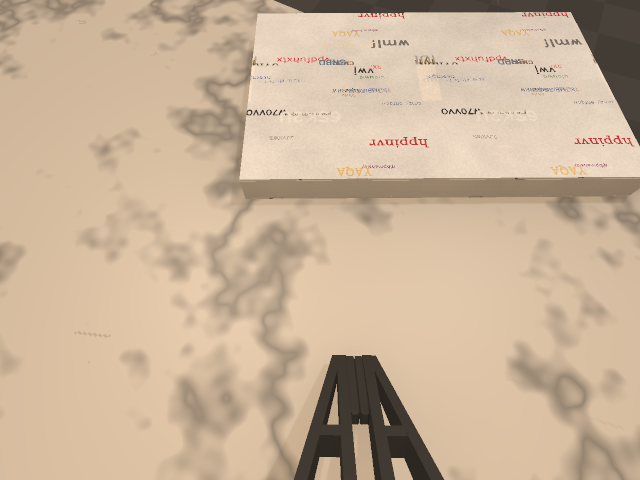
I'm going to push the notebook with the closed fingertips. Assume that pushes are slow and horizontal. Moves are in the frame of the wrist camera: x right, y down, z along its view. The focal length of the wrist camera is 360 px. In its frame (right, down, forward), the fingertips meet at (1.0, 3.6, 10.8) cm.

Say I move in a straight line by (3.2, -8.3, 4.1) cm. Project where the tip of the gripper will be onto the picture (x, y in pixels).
(421, 128)

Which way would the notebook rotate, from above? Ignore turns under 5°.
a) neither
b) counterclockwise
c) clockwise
a

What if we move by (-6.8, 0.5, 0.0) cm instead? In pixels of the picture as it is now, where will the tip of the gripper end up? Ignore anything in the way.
(126, 377)
